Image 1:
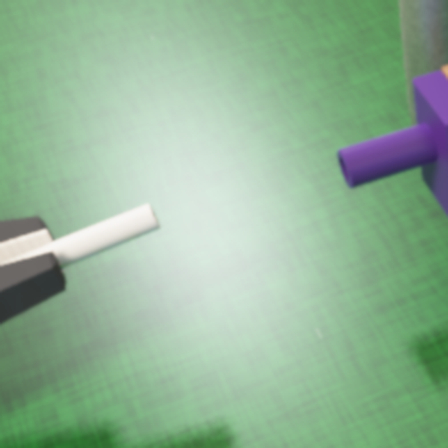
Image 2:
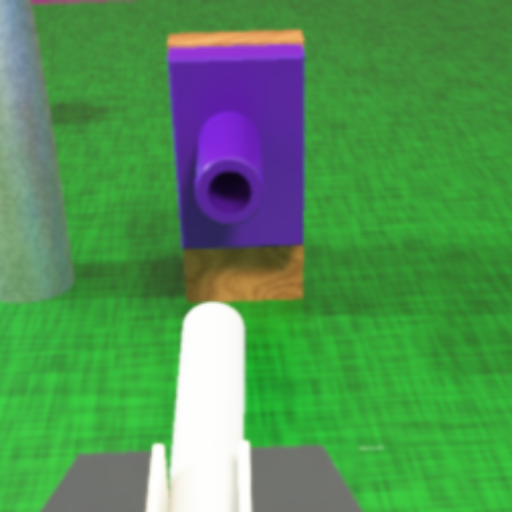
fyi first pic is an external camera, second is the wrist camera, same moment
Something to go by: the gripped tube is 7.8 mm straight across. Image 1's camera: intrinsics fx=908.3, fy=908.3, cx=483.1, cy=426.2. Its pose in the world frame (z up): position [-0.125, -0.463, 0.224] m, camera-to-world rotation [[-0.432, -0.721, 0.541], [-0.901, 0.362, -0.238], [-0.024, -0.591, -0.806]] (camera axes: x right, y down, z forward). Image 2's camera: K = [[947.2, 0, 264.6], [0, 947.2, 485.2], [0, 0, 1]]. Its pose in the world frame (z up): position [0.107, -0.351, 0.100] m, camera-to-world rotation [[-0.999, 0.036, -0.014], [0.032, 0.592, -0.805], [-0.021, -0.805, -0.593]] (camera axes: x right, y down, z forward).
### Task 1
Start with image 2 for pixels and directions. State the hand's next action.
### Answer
Swing the gripped tube's back end 7° closer to the camera, pivoting on its tip. Shift the gripped tube 0.002 m right and 0.003 m farther from the camera. Then guide it straight in.
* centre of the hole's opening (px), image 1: (344, 169)
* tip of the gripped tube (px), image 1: (154, 216)
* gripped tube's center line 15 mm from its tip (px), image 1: (107, 235)
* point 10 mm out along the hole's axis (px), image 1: (314, 178)
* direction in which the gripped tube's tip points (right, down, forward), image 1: [0.90, -0.41, 0.13]
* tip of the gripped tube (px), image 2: (213, 329)
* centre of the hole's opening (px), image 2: (229, 192)
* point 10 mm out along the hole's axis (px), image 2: (229, 212)
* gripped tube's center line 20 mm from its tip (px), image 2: (209, 427)
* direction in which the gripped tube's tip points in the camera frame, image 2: [-0.01, -0.68, 0.73]
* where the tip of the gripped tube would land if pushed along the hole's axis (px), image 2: (217, 177)
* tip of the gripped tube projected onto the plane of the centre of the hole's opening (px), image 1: (340, 158)
